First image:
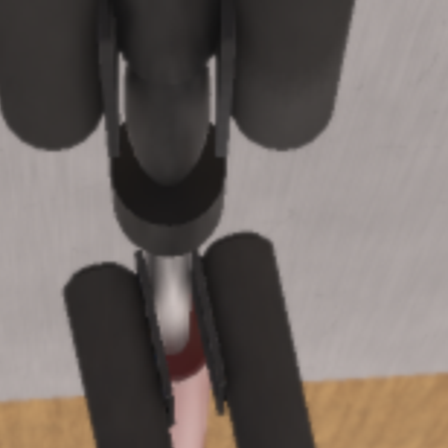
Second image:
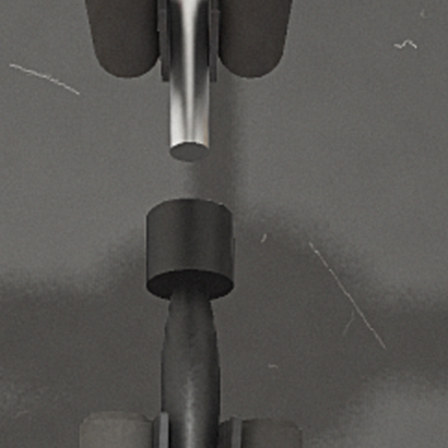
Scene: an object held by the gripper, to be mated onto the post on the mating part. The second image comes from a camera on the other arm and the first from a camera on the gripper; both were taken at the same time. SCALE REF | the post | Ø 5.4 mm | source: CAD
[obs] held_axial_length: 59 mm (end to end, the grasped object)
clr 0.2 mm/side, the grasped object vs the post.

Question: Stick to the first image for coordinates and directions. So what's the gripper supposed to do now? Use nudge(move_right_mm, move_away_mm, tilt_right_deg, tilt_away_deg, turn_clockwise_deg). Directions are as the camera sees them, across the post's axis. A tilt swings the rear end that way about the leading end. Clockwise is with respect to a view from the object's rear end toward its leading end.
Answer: nudge(0.0, 0.0, 0, 0, 0)
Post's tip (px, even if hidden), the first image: [168, 229]
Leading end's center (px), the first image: [168, 199]
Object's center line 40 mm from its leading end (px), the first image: [166, 16]
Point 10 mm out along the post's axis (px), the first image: [168, 196]
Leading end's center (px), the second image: [189, 217]
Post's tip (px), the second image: [189, 152]
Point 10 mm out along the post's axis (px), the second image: [189, 222]
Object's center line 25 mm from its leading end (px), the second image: [190, 398]
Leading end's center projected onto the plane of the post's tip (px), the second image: [189, 152]
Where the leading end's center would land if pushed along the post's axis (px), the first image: [168, 229]
